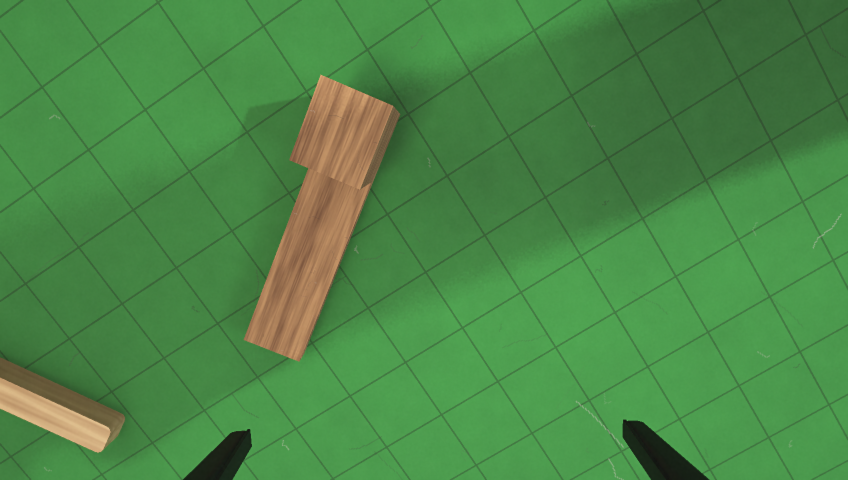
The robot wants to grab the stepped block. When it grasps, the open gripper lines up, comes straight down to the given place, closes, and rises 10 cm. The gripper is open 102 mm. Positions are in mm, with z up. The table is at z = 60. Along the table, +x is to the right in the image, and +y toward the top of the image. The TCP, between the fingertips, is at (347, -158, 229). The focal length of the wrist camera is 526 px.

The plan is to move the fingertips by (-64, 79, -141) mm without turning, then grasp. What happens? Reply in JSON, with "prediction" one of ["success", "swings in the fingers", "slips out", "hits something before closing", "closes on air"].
{"prediction": "success"}

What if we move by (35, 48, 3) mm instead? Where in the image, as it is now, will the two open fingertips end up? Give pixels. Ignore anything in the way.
(373, 273) and (778, 261)

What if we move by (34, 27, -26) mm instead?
(382, 315) and (707, 306)

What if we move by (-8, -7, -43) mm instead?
(270, 391) and (555, 383)
